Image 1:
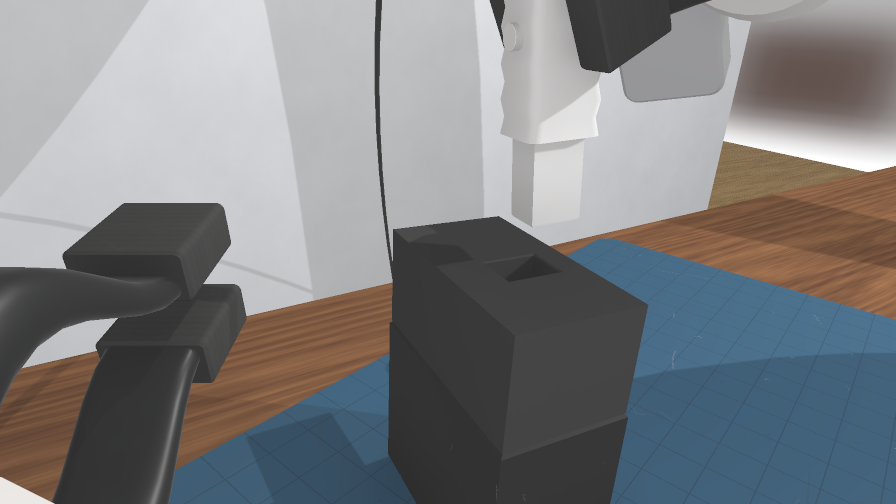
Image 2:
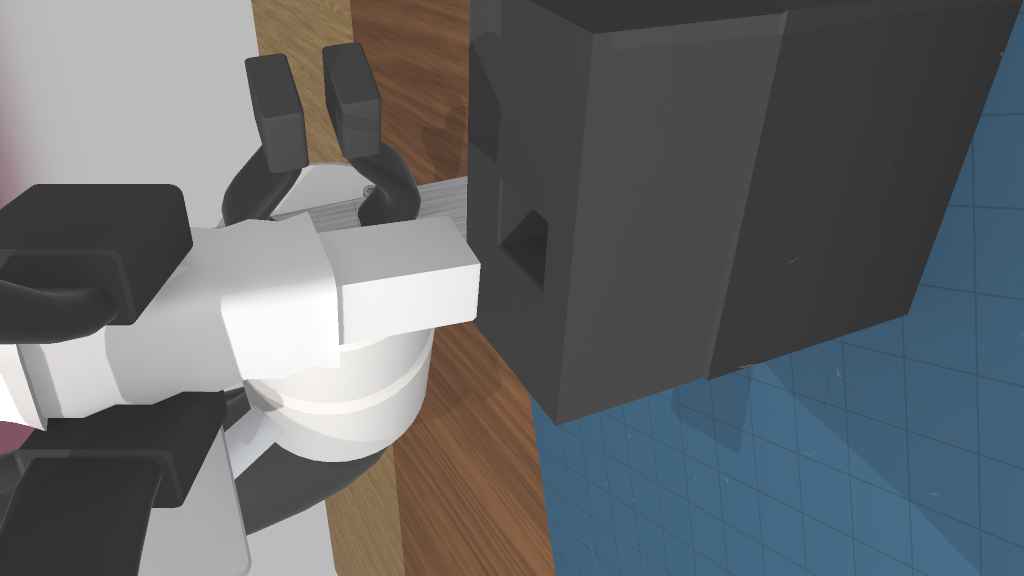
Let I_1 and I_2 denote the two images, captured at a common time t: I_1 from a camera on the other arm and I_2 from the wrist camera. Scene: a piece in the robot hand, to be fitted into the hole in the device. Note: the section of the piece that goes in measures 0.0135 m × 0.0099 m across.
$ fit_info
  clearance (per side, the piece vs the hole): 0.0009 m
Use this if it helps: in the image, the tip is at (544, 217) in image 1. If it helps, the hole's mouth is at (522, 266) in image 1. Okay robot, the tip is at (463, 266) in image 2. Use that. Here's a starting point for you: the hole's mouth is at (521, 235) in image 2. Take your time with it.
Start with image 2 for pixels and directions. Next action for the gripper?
Swing the piece's back end 3.5 degrees toward the bottom of the picture and 2.7 degrees nearer to the camera, pivoting on its tip. Twist it 3.3 degrees anticlockwise, as seen from its back end. Shift the piece 2.8 mm toward the top of the picture and 4.6 mm further from the camera. Then slide it straight in.
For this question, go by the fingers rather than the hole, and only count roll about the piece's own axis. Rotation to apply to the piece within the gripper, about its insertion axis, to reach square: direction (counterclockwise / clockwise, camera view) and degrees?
counterclockwise, 8.1°
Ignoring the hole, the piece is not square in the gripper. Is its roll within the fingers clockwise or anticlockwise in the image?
Clockwise
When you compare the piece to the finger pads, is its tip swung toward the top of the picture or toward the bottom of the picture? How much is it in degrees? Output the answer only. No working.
2.1 degrees down
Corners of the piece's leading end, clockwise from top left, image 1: (512, 216), (555, 208), (577, 219), (532, 227)
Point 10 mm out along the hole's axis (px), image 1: (526, 229)
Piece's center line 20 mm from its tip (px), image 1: (548, 137)
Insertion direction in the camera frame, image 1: [-0.05, 0.92, 0.38]
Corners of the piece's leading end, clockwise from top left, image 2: (450, 217), (480, 263), (476, 317), (447, 269)
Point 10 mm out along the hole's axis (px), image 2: (463, 247)
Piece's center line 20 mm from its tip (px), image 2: (328, 287)
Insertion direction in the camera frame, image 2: [0.89, -0.22, 0.41]
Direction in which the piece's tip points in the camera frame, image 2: [0.92, -0.16, 0.37]
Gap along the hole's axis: 12.5 mm
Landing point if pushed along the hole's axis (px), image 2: (537, 249)
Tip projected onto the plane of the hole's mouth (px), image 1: (539, 263)
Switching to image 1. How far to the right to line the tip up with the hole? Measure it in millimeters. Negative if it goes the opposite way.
-4.2
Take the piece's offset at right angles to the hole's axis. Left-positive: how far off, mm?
-4.2 mm
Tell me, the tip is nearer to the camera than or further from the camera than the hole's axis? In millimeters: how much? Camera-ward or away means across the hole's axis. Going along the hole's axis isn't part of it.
3.4 mm further
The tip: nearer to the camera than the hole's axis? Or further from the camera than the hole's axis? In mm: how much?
3.4 mm further
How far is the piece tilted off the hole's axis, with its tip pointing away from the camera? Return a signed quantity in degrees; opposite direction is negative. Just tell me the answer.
1.3
